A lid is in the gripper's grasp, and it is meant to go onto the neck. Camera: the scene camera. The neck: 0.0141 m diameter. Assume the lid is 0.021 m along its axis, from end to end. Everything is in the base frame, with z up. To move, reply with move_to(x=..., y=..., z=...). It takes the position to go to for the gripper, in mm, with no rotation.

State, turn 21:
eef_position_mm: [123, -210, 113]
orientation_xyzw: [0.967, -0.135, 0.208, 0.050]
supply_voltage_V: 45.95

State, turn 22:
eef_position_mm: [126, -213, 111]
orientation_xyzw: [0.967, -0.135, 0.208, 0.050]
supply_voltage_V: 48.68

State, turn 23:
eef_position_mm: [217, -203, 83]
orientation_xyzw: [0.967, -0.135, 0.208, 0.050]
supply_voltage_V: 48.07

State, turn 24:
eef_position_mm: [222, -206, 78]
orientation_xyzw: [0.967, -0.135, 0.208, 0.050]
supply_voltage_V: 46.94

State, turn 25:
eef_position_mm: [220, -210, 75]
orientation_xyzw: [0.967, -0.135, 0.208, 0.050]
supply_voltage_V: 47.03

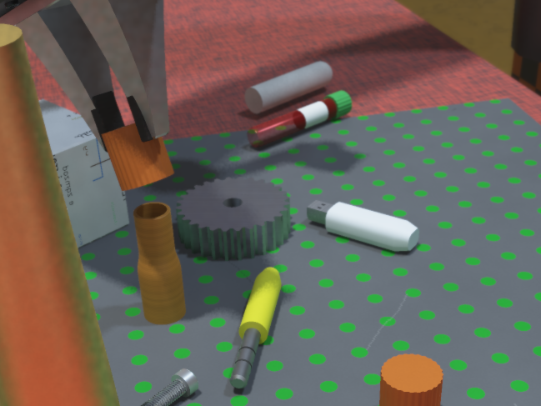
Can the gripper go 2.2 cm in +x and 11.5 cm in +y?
move_to(x=242, y=-95, z=75)
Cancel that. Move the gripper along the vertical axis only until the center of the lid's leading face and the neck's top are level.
move_to(x=220, y=-210, z=60)
